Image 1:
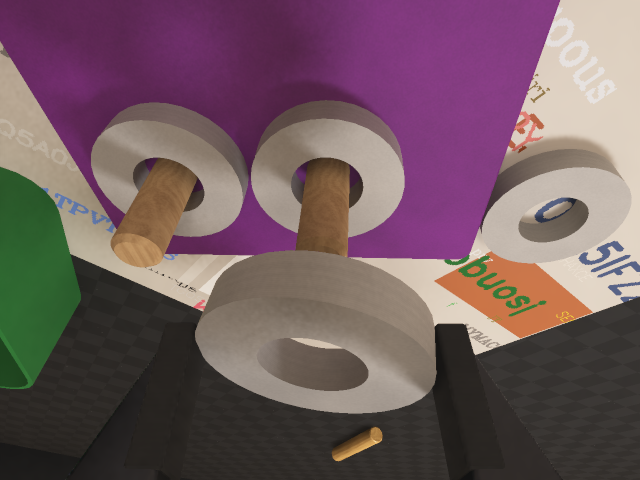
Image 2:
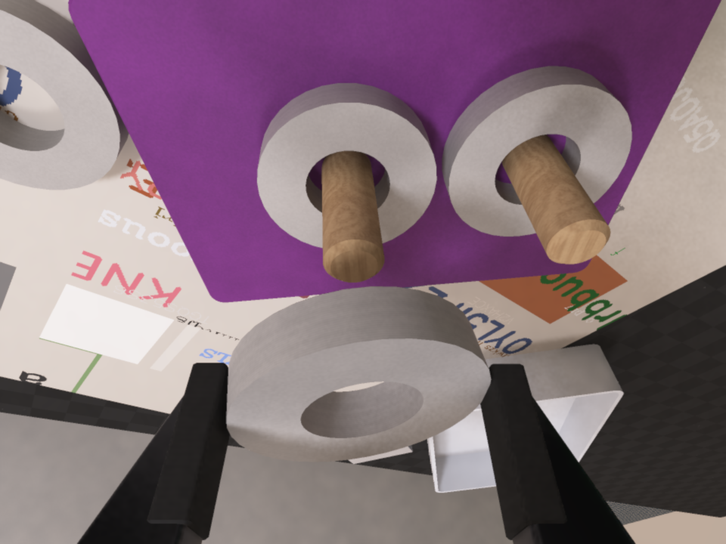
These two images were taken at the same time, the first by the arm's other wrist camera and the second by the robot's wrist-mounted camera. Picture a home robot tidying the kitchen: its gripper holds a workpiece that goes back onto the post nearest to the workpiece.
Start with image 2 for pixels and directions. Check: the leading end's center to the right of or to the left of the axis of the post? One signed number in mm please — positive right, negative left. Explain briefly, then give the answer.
Leading end at (354, 364), post at (354, 267)
Gap along the axis ≈ 26.3 mm
Pushed straight on, it lands at (349, 281)
Its miss has a component of 6.1 px left
Scale that way ≈ 3.64 px/mm
Offset = 6.1 / 3.64 = 1.7 mm
Final answer: -1.7

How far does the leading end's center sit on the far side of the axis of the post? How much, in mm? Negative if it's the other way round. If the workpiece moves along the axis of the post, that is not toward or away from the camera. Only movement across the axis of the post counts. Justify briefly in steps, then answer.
Image 2: leading end at (354, 364), post at (354, 267)
Image 1: leading end at (320, 322), post at (320, 259)
Let g be the gap along the axis, d the offset away from image 2's camera, and s the offset to the right in image 2
s ≈ -1.7 mm
In image 2 it looks 23.1 mm out along the axis: 0.74 g + 0.68 d + 0.01 s = 23.1
In image 1 it looks 16.7 mm out along the axis: 0.77 g - 0.63 d + 0.05 s = 16.7
Solving: g = 26.2 mm, d = 5.4 mm
Final answer: 5.4
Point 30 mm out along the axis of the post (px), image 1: (313, 345)
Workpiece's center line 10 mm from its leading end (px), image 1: (313, 358)
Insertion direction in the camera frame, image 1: [0.07, -0.74, 0.67]
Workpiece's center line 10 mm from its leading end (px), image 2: (361, 403)
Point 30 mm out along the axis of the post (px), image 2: (361, 365)
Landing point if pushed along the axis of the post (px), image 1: (325, 247)
